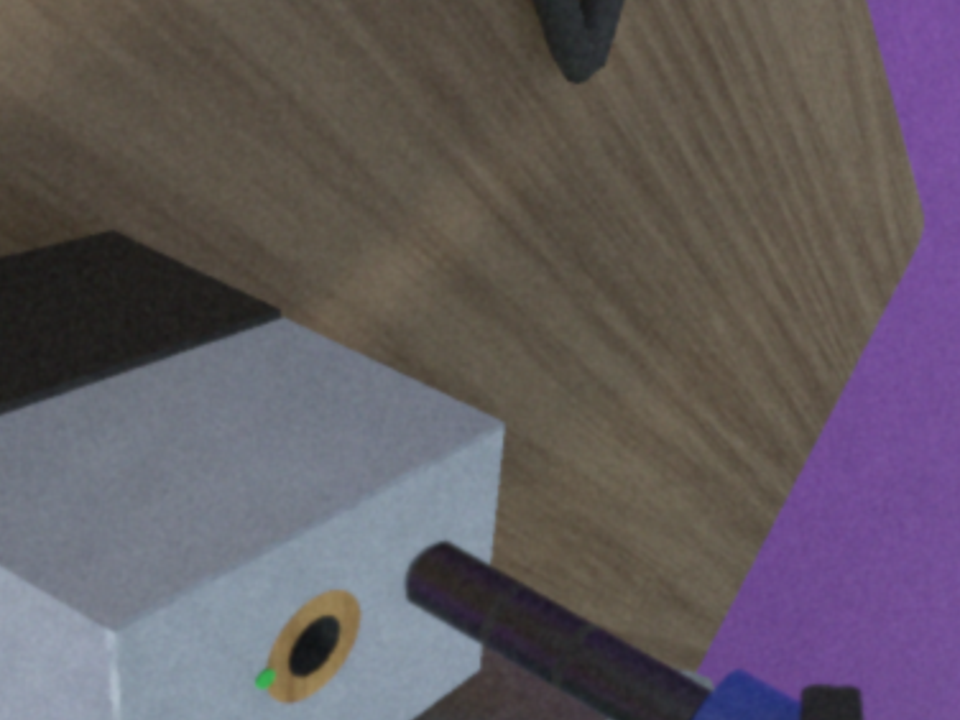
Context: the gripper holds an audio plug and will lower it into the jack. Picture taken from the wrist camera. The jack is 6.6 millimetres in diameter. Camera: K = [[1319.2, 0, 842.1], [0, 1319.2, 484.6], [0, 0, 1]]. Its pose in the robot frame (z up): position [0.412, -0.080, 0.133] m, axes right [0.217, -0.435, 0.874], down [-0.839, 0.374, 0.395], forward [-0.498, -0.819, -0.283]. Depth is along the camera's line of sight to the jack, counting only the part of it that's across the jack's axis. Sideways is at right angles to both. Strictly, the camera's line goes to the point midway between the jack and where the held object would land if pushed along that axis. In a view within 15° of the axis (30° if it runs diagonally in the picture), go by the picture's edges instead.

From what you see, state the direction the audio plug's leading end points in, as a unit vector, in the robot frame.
[0.07, 0.02, -1.00]
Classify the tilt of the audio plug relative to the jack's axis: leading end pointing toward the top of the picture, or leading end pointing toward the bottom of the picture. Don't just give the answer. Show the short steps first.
Leading end at (421, 567)
20 mm back along its center line: (607, 674)
If it were straight, that would be at (607, 665)
The difference has a component of 7.5 px toward the bottom of the picture
At about 12.03 px/mm, that's 7.5 / 12.03 = 0.6 mm
Its back end leans asin(0.6 / 20) = 2° that way, so its leading end points toward the top of the picture
=> Up
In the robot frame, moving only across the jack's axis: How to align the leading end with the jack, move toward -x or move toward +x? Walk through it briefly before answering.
Move toward the bottom of the picture ≈ 10.7 mm, along [-0.69, 0.72, 0.00]
Move further from the camera ≈ 8.4 mm, along [-0.72, -0.69, 0.00]
x: 10.7 × -0.69 + 8.4 × -0.72 = -13.4 mm
=> -x
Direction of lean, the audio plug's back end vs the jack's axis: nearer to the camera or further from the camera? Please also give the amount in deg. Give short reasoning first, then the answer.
Leading end at (421, 567)
20 mm back along its center line: (607, 674)
If it were straight, that would be at (607, 665)
The difference has a component of 5.4 px further from the camera
At about 4.45 px/mm, that's 5.4 / 4.45 = 1.2 mm
Its back end leans asin(1.2 / 20) = 3° that way, so its leading end points nearer to the camera
=> Further, 3°
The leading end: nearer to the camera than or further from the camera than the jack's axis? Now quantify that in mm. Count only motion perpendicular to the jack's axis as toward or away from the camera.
Nearer, 8.4 mm
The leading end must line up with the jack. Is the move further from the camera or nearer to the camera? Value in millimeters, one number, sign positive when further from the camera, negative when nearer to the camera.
8.4
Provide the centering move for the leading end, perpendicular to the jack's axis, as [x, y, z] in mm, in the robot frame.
[-13.5, 1.9, 0.0]
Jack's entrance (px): (314, 646)
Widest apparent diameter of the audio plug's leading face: 51 px
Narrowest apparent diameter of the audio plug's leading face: 23 px
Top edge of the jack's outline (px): (334, 615)
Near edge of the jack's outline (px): (296, 637)
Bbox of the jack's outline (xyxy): [287, 614, 340, 677]
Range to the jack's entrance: 13.6 cm
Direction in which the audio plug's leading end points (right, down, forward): [-0.87, -0.44, 0.23]
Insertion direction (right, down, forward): [-0.87, -0.39, 0.28]
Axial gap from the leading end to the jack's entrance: 10.3 mm
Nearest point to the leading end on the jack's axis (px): (398, 693)
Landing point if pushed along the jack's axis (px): (333, 521)
